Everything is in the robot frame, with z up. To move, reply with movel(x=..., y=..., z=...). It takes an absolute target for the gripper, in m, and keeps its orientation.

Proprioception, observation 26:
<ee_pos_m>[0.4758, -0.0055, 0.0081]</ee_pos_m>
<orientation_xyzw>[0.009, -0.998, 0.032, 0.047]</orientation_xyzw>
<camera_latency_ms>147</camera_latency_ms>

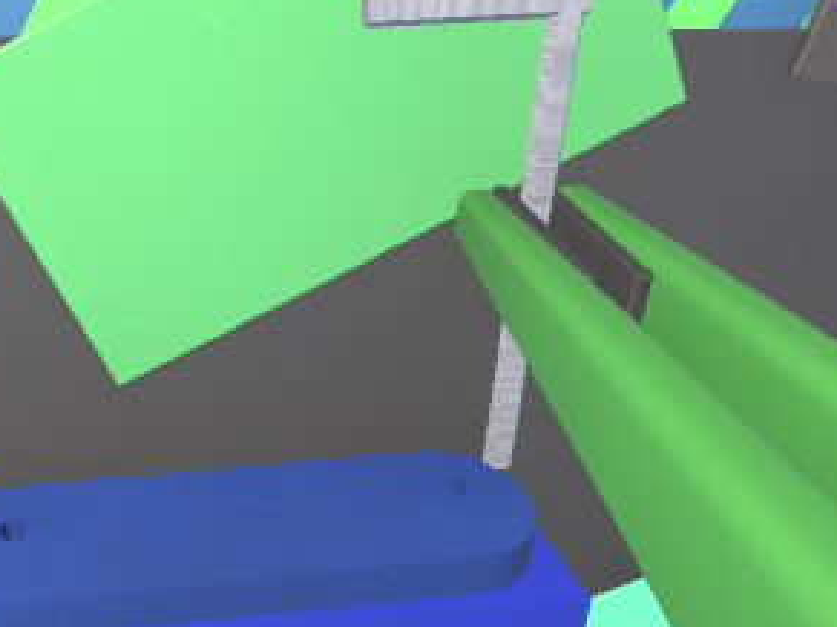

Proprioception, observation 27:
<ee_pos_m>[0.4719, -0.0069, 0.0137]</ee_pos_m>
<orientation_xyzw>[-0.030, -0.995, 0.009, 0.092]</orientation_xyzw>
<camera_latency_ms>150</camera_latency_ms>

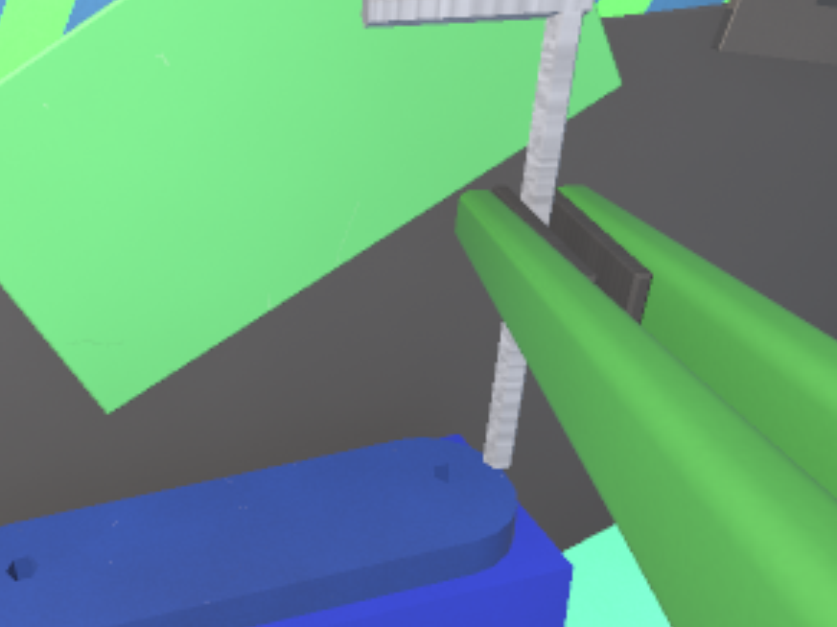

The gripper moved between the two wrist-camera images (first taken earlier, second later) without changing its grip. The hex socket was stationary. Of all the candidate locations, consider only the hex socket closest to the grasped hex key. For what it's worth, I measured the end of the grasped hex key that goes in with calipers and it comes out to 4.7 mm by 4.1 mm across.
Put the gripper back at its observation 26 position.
movel(x=0.4758, y=-0.0055, z=0.0081)
